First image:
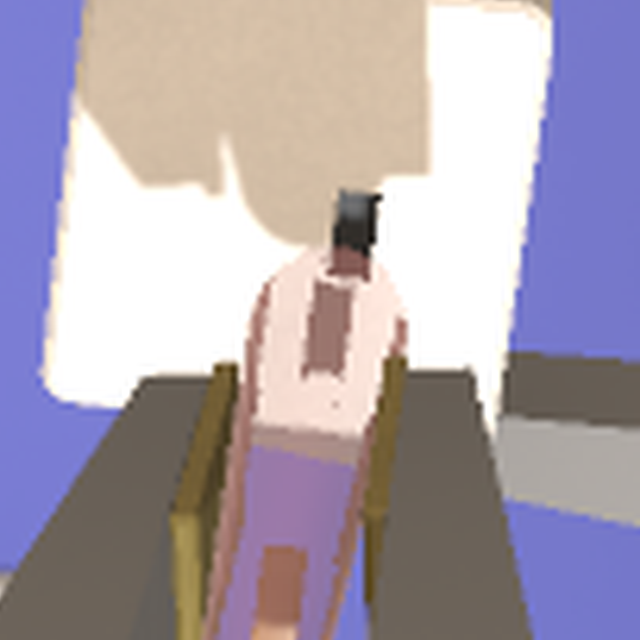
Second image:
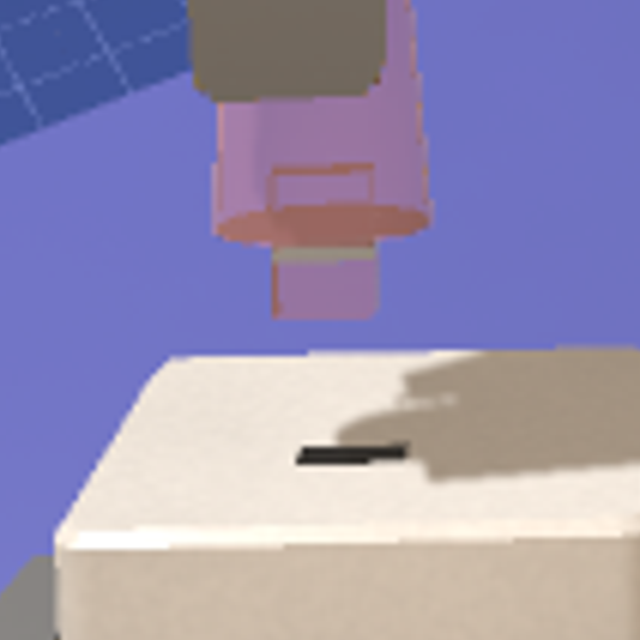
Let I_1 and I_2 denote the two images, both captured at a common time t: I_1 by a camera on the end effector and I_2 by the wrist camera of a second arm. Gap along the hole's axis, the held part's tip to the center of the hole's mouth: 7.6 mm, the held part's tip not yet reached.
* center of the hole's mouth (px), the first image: (354, 235)
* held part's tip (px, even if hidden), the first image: (334, 303)
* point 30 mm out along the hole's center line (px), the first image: (312, 468)
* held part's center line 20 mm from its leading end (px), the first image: (302, 464)
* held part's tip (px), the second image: (326, 314)
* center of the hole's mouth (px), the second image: (352, 454)
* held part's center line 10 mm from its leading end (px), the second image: (320, 130)
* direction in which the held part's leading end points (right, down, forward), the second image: [0.02, 0.99, 0.11]
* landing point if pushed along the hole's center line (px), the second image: (331, 452)
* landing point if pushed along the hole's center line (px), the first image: (344, 252)
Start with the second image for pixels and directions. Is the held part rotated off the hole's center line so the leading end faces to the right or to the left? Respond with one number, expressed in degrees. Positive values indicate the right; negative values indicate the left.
0
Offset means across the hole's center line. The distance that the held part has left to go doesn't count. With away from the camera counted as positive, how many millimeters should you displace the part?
-1 mm
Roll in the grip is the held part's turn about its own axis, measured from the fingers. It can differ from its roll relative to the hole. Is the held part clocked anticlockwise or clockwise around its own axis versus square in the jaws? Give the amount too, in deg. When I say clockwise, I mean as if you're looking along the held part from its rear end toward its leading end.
9° clockwise
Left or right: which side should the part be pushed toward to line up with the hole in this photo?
right
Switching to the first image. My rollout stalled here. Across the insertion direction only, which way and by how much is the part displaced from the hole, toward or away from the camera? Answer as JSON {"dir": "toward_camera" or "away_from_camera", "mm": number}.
{"dir": "away_from_camera", "mm": 1}
